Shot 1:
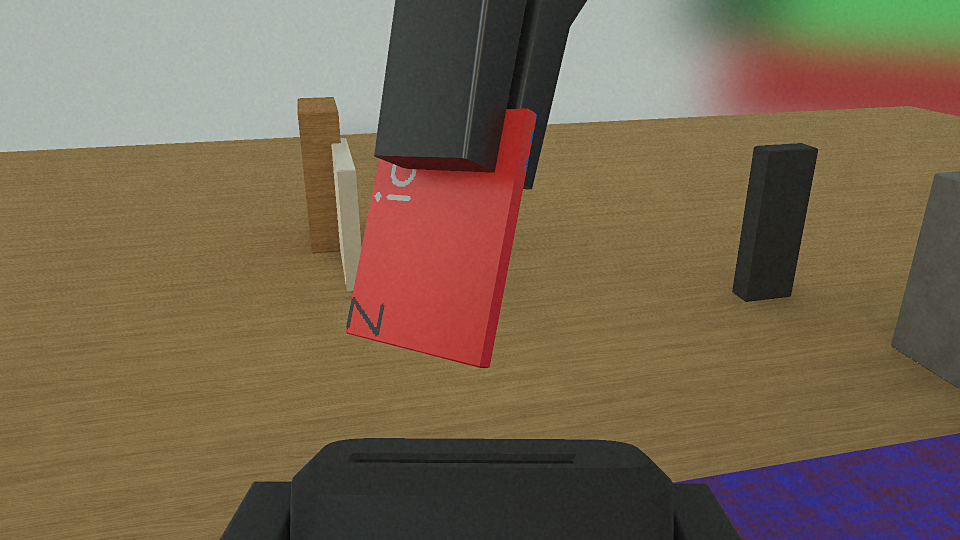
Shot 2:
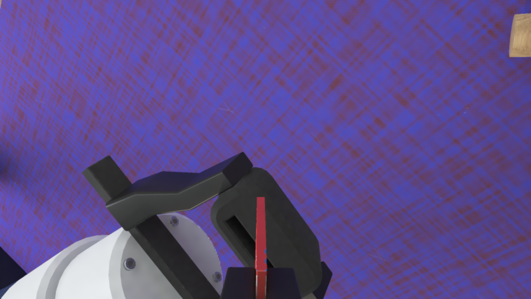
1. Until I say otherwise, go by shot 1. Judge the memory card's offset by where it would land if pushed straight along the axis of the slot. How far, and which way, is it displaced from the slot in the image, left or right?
7 mm left
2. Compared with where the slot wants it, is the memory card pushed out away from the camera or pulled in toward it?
Pushed out
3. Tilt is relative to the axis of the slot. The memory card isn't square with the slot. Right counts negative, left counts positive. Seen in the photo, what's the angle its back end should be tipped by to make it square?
10.2°
